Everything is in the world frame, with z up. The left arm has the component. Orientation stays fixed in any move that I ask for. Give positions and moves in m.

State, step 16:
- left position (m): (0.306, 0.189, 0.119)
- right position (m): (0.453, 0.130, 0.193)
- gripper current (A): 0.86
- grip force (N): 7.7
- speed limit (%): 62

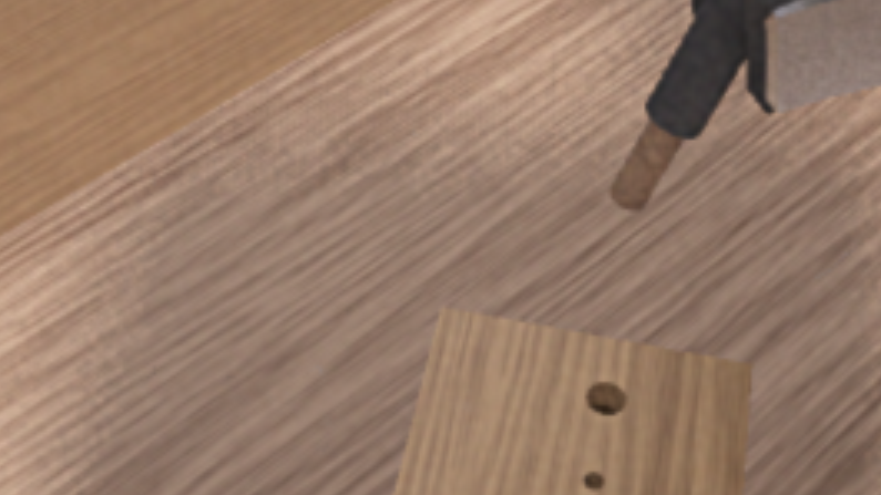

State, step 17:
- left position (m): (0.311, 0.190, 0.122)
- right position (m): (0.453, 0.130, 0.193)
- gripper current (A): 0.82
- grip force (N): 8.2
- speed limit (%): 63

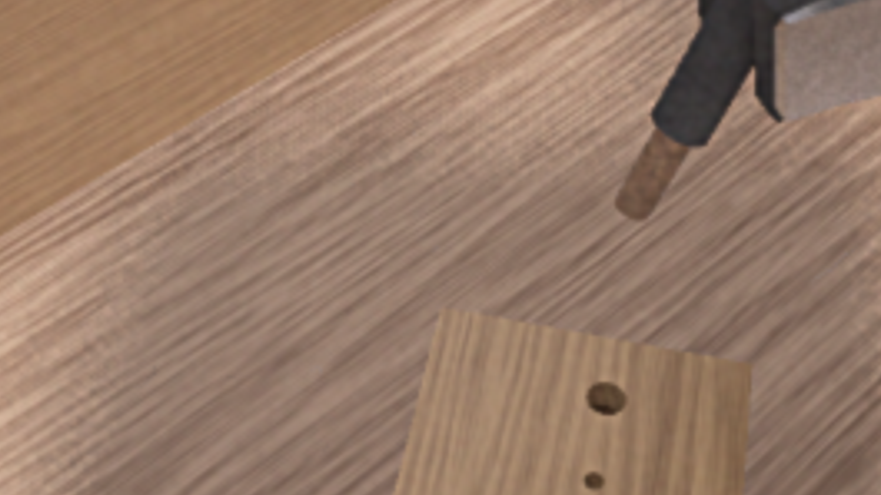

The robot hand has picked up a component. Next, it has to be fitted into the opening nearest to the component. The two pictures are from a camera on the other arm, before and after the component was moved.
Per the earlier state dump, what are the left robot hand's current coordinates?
(0.311, 0.190, 0.122)

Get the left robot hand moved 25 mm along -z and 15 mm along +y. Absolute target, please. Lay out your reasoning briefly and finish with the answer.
Now at (0.311, 0.190, 0.122)
Move by (0.000, 0.015, -0.025)
x: 0.311 + 0.000 = 0.311
y: 0.190 + 0.015 = 0.205
z: 0.122 - 0.025 = 0.097
Final answer: (0.311, 0.205, 0.097)
